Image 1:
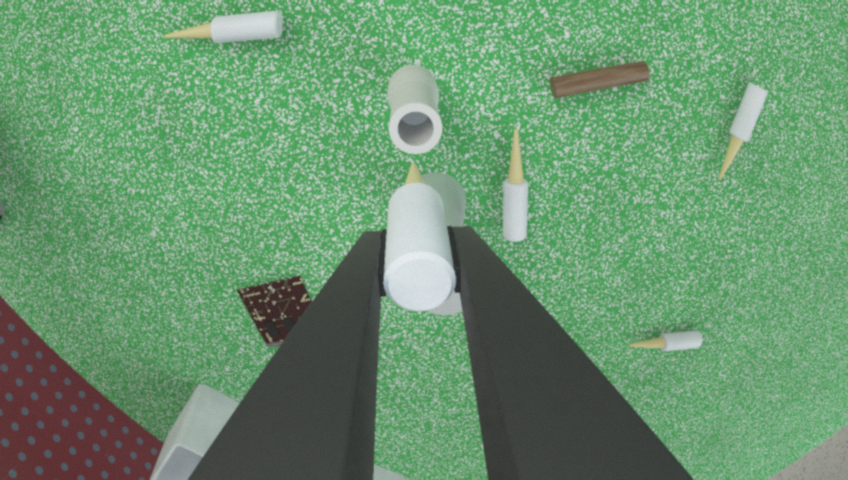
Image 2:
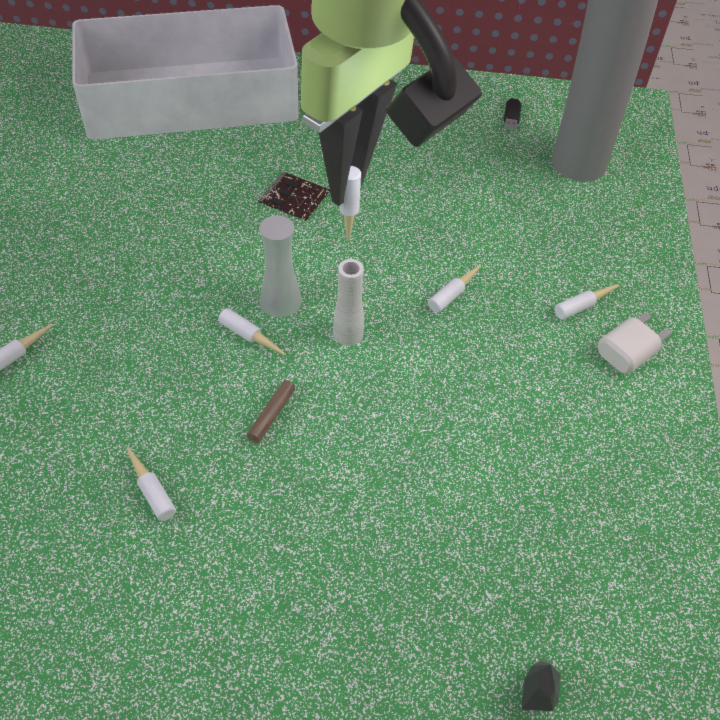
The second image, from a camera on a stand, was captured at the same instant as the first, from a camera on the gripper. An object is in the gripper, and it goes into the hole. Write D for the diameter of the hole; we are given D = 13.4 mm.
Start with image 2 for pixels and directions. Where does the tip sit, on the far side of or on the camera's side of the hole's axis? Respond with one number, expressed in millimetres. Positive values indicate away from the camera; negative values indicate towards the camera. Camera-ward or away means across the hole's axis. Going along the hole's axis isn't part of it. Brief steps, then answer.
Image 2: tip at (348, 239), hole at (351, 268)
Image 1: tip at (413, 166), hole at (415, 128)
Let g be the gap along the axis, d the offset away from image 2's camera, and s the offset to the right in image 2
s ≈ -3.0 mm
In image 2 it looks 21.0 mm out along the axis: 0.68 g + 0.74 d = 21.0
In image 1 it looks -1.5 mm across the axis (right is positive): -0.81 d - 0.58 s = -1.5
Solving: g = 26.5 mm, d = 4.0 mm
Answer: 4.0
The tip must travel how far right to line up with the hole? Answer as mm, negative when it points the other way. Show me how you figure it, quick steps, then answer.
Tip at (348, 239), hole at (351, 268)
Gap along the axis ≈ 26.7 mm
Pushed straight in, it lands at (347, 264)
Its miss has a component of 3.9 px left
Scale that way ≈ 1.3 px/mm
Offset = 3.9 / 1.3 = 3.0 mm
Answer: 3.0
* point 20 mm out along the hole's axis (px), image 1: (416, 145)
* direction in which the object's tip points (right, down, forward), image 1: [-0.04, -0.49, 0.87]
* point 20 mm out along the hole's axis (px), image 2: (351, 250)
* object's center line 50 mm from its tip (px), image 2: (350, 189)
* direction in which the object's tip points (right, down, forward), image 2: [-0.04, 0.60, 0.80]
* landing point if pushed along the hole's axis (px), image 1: (412, 141)
